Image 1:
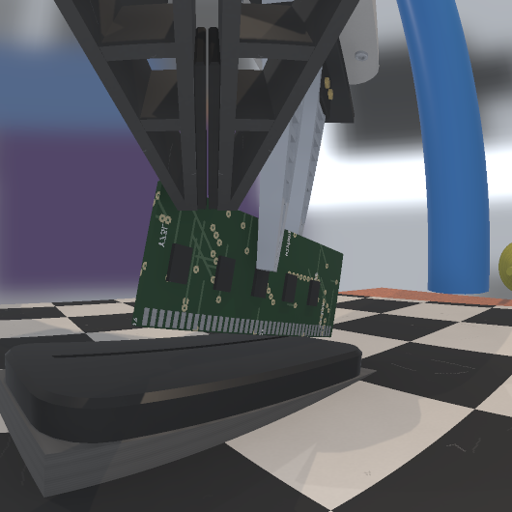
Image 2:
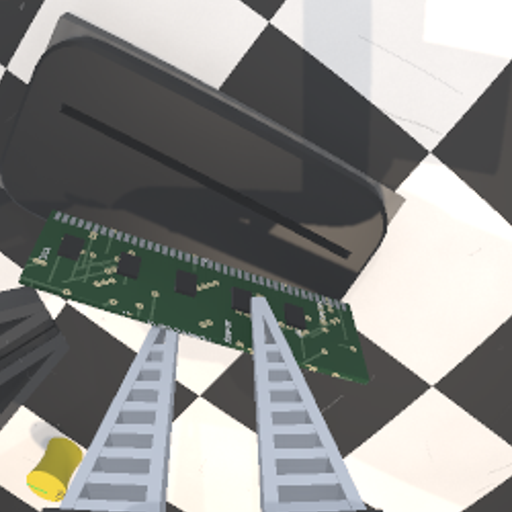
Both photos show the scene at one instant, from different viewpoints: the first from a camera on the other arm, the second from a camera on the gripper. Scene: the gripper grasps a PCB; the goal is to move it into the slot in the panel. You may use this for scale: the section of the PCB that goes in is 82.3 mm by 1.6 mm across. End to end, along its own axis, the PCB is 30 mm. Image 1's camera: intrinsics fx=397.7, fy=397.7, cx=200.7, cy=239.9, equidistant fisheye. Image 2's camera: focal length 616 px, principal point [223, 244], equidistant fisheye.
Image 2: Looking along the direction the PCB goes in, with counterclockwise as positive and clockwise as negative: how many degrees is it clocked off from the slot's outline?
6.2°

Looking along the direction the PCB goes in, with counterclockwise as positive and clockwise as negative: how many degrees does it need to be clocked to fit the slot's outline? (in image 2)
-6.2°

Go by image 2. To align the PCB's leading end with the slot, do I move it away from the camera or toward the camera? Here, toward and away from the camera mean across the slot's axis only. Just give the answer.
Toward

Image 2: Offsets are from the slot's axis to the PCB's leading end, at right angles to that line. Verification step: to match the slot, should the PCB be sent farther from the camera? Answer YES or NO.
NO

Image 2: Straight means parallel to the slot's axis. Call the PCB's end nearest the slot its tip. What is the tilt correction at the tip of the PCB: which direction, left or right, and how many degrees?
Right, 7.0°

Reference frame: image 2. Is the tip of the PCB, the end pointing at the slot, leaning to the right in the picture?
No

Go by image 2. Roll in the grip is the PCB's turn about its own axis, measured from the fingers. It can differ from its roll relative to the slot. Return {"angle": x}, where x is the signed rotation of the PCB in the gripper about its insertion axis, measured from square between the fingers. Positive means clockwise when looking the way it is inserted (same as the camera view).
{"angle": 20.9}

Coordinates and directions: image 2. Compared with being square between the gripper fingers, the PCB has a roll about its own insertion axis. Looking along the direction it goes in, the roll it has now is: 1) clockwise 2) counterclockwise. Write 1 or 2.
1

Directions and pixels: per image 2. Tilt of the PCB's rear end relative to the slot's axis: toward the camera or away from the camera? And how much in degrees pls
Away, 3.4°

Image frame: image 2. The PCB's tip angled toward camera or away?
toward
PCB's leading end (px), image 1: [259, 334]
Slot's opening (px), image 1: [193, 347]
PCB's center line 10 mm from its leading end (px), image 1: [265, 298]
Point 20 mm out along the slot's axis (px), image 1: [196, 278]
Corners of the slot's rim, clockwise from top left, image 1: [55, 355], [283, 335], [288, 336], [58, 357]
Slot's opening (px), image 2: [207, 181]
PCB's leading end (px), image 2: [206, 261]
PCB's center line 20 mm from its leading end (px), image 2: [204, 309]
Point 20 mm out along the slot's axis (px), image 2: [196, 213]
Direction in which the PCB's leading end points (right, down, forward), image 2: [0.00, -0.53, 0.85]
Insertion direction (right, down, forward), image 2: [0.10, -0.45, 0.89]
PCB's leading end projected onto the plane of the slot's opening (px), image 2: [208, 251]
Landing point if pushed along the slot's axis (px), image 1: [258, 355]

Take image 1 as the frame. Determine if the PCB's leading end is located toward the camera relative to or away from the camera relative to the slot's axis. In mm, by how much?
Toward, 7 mm

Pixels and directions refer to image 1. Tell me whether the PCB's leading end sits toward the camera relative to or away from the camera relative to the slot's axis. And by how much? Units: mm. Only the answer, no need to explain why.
Toward, 7 mm
